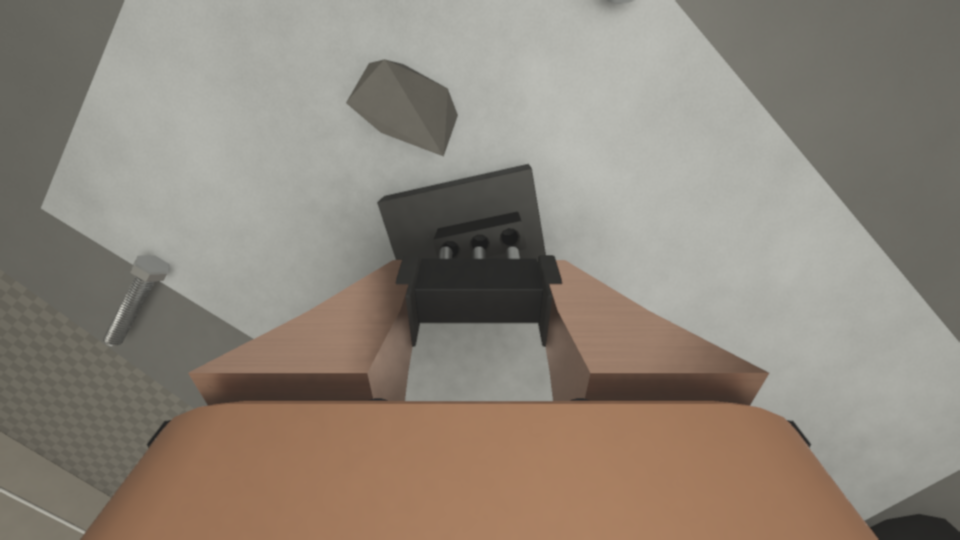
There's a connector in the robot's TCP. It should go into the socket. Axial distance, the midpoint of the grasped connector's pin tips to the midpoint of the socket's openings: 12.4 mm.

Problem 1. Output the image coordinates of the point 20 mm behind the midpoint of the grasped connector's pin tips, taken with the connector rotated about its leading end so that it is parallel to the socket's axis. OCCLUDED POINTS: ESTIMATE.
(478, 274)
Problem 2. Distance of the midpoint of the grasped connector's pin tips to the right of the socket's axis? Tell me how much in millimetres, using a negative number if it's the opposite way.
0
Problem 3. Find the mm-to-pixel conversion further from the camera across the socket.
2.4
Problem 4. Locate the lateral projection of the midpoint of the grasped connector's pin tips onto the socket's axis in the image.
(479, 255)
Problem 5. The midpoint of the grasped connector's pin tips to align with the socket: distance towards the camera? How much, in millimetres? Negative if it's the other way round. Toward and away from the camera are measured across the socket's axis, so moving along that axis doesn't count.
-1
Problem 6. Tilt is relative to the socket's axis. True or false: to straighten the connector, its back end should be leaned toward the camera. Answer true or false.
true
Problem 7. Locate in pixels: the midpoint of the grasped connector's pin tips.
(478, 252)
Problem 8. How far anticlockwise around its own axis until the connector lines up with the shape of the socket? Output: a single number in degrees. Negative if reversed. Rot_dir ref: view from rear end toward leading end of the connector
+12
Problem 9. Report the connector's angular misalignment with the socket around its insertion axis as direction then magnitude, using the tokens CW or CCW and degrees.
CW 12
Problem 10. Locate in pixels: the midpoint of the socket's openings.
(479, 244)
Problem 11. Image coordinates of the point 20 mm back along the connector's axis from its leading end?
(478, 284)
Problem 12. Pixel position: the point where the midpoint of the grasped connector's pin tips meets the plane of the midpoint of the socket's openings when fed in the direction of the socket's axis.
(479, 241)
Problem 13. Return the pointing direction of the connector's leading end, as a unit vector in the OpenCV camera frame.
[0.00, -0.56, 0.83]
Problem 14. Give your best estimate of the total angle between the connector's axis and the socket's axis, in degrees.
11
